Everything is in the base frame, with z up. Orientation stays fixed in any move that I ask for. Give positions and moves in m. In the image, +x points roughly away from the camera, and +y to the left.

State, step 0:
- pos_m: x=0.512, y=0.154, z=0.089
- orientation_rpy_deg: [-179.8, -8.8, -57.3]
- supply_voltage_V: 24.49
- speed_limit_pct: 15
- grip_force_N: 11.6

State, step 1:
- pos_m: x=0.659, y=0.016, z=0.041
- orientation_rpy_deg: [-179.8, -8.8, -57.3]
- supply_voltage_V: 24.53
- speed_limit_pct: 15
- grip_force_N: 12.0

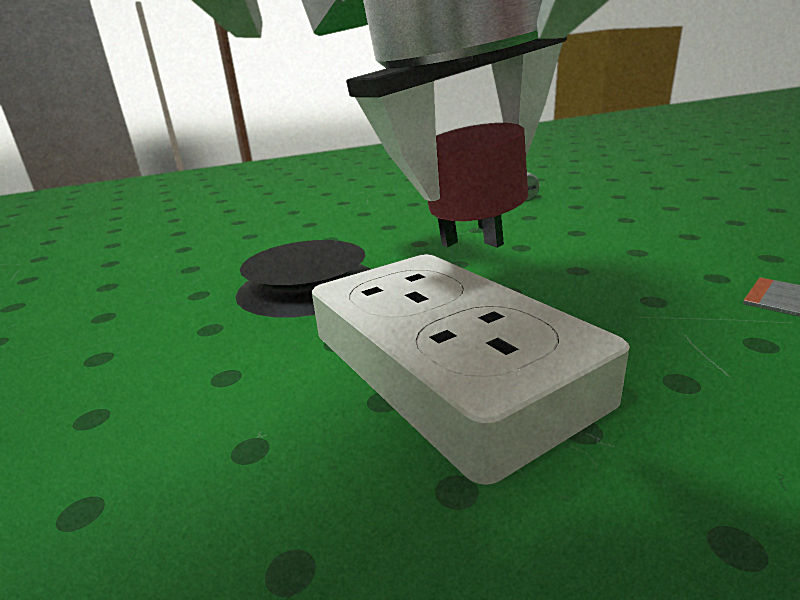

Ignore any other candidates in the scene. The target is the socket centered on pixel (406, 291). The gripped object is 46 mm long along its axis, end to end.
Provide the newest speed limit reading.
15%
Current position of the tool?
x=0.659, y=0.016, z=0.041
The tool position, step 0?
x=0.512, y=0.154, z=0.089
